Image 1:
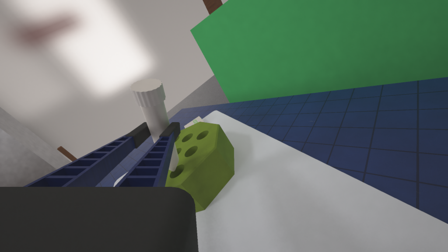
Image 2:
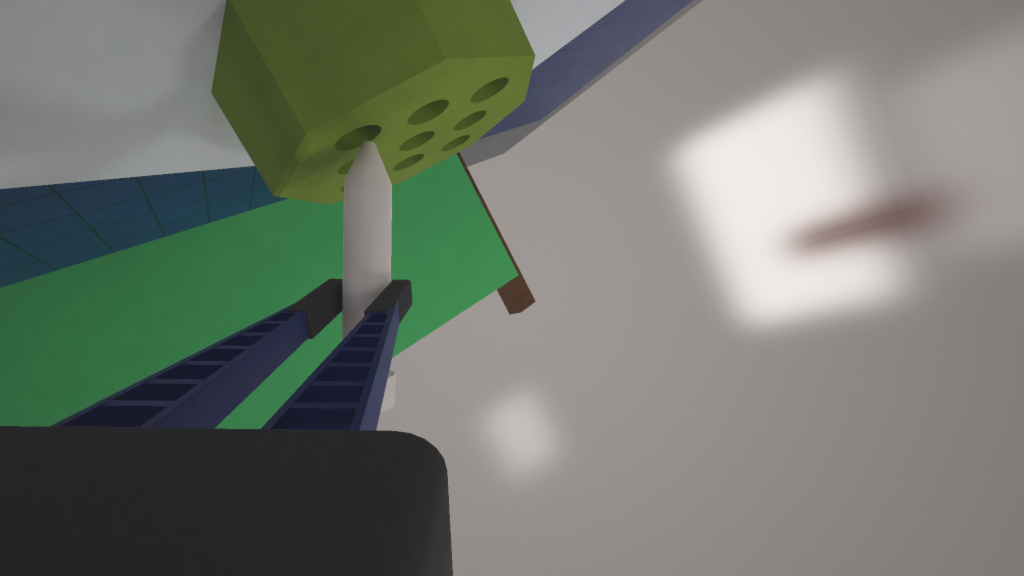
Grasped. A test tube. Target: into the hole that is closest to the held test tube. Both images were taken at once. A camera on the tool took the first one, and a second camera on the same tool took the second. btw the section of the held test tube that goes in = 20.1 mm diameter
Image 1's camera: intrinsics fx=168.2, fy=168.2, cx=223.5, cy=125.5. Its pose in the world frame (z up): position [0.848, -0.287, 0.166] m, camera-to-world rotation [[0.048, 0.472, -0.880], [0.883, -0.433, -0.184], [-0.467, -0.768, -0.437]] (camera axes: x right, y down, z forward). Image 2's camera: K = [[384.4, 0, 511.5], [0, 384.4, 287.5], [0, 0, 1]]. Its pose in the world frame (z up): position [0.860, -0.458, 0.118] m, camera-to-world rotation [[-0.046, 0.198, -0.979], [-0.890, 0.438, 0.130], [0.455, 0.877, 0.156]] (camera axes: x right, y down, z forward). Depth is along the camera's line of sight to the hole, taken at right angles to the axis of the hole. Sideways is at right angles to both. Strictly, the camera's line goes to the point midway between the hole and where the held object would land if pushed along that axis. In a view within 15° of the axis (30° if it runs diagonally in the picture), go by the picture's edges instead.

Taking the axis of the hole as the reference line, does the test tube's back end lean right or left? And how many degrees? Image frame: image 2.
left, 29.2°

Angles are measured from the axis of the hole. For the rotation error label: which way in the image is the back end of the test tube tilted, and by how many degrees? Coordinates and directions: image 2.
Left, 29.2°

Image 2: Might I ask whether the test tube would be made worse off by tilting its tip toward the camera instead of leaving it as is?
No

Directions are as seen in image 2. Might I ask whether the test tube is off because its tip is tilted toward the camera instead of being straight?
No
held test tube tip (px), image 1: (173, 169)
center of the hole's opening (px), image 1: (177, 171)
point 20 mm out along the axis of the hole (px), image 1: (167, 160)
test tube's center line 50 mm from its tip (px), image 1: (164, 142)
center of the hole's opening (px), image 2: (358, 138)
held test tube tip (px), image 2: (369, 143)
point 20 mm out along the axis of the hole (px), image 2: (381, 179)
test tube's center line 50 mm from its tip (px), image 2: (367, 255)
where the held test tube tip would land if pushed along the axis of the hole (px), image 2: (364, 135)
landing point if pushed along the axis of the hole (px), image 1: (175, 171)
